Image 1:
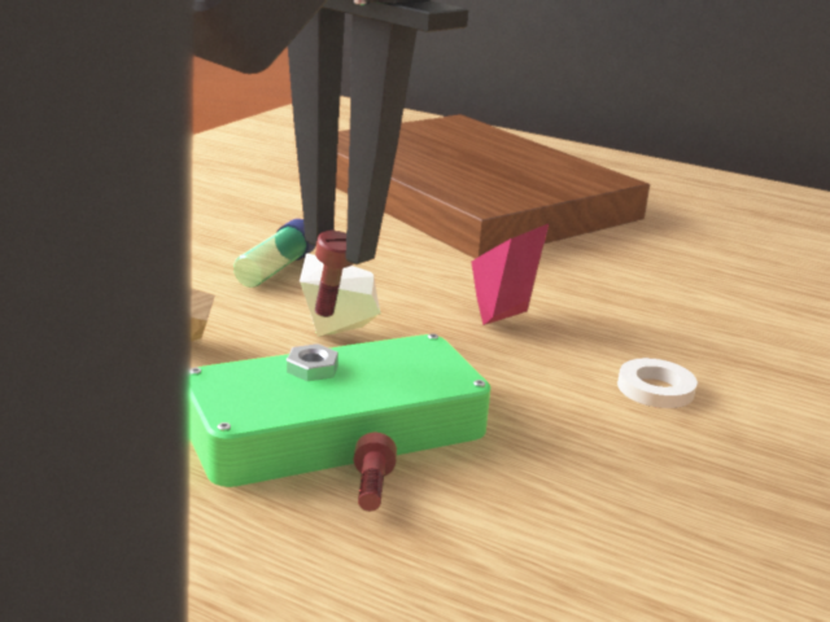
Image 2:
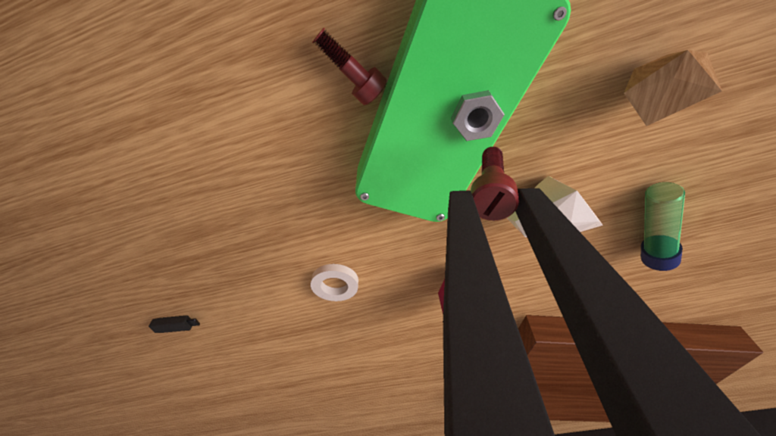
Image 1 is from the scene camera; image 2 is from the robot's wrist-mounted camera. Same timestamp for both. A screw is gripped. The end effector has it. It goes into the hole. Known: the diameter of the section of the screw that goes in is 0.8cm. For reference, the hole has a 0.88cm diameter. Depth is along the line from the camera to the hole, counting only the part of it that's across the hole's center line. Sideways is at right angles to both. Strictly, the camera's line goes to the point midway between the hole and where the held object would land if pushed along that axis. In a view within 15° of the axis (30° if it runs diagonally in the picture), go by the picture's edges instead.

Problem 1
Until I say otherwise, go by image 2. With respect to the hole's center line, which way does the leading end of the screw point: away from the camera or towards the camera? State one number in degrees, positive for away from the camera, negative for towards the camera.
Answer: 7.2
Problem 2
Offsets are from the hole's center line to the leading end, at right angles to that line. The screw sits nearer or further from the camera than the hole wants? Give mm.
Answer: Further, 9 mm.
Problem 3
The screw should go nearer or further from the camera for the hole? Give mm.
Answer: Nearer, 9 mm.
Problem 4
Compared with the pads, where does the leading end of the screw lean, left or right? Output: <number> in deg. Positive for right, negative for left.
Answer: 12.7
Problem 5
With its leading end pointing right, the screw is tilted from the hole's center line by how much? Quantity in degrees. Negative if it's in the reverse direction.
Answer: 10.6
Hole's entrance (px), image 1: [312, 355]
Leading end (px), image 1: [324, 311]
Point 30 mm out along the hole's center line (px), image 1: [314, 284]
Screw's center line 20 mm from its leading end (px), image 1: [332, 268]
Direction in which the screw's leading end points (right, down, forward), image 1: [-0.21, 0.80, 0.56]
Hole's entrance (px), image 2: [478, 119]
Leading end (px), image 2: [492, 154]
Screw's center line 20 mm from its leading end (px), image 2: [493, 182]
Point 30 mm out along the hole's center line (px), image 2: [496, 156]
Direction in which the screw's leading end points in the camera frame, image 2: [0.21, -0.62, 0.75]
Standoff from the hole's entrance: 15 mm
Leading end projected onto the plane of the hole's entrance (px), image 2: [483, 137]
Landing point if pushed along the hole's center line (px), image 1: [323, 346]
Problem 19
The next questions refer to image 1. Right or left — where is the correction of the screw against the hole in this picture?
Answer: Left
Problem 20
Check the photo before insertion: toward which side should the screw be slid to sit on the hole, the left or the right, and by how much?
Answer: The left, 4 mm
